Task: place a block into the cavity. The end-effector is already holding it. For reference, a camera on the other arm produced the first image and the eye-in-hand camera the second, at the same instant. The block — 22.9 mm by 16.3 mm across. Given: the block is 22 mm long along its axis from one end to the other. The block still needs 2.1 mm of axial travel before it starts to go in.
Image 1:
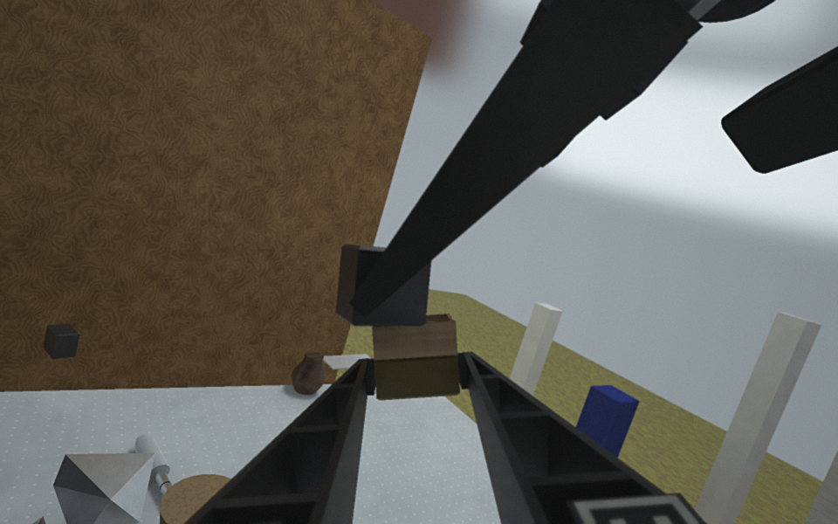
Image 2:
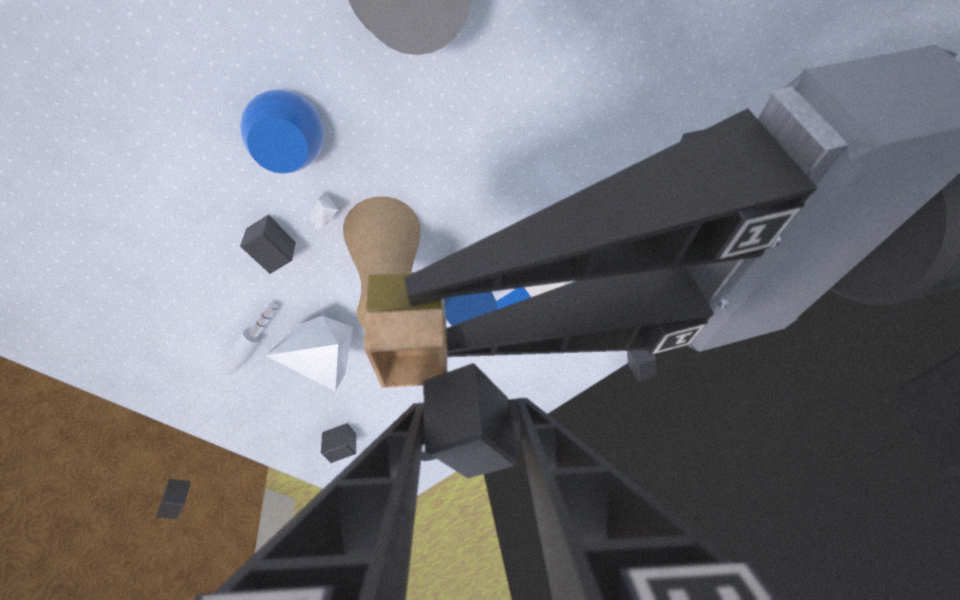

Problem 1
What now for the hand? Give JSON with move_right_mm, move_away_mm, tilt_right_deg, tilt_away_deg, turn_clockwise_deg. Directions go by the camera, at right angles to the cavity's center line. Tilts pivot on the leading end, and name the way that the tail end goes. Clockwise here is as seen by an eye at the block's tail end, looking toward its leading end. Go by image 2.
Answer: {"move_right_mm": -16.2, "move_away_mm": -9.4, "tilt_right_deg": -2, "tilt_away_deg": 9, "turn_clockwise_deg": 25}
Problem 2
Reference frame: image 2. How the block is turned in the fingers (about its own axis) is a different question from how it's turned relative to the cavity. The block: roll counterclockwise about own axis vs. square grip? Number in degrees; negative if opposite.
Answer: 25.8
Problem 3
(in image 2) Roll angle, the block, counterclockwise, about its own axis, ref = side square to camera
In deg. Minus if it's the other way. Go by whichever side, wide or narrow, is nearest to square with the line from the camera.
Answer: 24.6
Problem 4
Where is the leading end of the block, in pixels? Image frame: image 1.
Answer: [379, 321]
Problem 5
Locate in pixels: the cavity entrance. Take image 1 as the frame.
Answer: [413, 319]
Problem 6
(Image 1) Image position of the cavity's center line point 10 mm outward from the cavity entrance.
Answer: [411, 289]
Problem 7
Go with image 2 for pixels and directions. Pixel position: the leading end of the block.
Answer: [466, 386]
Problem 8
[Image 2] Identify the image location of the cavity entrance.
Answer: [409, 368]
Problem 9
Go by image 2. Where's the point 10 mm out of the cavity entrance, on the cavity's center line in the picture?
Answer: [408, 403]
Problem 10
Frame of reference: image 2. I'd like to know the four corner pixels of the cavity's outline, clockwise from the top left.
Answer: [370, 352], [437, 348], [443, 383], [385, 386]
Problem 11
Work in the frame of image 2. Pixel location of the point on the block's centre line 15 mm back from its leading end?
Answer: [471, 434]
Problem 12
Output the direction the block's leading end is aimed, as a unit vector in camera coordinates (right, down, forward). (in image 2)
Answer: [-0.10, -0.76, 0.64]
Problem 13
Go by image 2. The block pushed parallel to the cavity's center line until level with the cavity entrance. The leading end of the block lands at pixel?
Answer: [466, 379]
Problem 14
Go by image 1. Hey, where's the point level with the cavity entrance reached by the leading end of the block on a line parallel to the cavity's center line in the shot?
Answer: [380, 328]
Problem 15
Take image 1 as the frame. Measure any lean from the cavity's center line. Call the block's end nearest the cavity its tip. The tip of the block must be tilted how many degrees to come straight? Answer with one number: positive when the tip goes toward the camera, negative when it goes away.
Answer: +2.5°
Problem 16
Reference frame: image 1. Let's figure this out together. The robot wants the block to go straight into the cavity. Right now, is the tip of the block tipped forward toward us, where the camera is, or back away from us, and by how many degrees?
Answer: Back away from us, 2.5 degrees.
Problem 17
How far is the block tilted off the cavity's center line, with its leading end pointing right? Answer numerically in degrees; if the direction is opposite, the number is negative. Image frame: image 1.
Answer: -8.8
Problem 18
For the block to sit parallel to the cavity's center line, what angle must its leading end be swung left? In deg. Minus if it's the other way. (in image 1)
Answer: -8.8
